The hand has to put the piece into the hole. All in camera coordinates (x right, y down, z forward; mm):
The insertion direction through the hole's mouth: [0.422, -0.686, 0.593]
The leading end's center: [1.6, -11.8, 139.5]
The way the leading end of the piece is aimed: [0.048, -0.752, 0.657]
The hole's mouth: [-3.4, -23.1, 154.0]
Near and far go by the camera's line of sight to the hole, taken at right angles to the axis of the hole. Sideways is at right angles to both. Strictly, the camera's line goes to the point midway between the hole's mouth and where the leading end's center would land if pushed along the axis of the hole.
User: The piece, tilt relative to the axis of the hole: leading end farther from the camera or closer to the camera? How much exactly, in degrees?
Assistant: Farther, 10°
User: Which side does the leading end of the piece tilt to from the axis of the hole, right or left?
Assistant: Left
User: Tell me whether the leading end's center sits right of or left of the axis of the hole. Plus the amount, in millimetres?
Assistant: Right, 9.5 mm
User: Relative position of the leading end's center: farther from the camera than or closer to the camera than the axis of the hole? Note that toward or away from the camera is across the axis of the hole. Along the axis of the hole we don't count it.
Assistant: Closer
